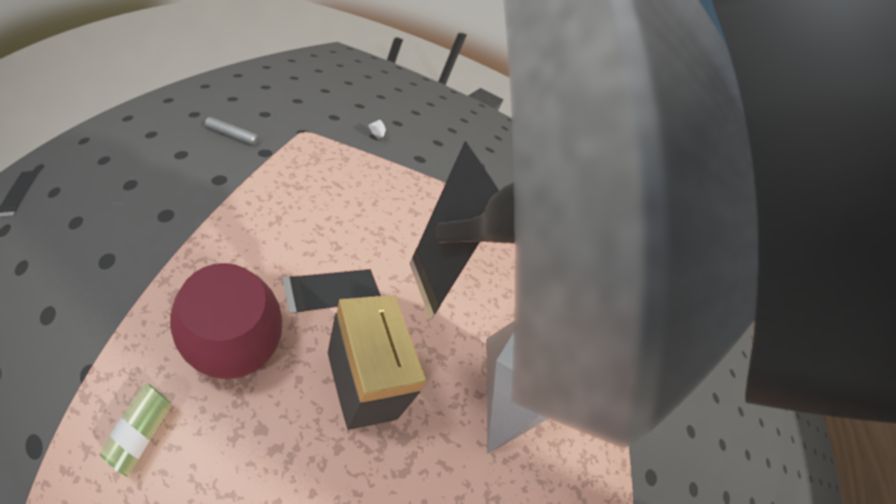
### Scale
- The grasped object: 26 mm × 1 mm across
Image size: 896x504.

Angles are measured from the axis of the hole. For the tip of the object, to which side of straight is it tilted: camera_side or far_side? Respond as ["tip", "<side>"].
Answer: ["tip", "far_side"]
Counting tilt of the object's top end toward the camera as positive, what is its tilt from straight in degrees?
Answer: 3.4°
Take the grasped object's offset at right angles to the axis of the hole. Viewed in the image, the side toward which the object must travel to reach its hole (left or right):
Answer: Left
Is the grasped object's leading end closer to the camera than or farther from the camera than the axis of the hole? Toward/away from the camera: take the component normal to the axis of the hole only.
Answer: Farther
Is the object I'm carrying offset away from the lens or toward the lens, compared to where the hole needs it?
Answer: It's offset away from the lens.
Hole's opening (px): [390, 337]
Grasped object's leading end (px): [420, 290]
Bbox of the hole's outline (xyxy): [379, 310, 402, 367]
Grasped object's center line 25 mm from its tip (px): [442, 247]
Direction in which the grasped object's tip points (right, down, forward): [-0.35, 0.64, 0.69]
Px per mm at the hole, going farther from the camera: 2.0
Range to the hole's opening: 14.6 cm
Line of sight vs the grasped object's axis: 39.0 degrees
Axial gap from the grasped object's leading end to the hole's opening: 0.022 m
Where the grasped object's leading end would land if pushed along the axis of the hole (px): [404, 321]
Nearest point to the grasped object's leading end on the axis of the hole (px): [404, 307]
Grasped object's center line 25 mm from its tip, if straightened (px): [443, 244]
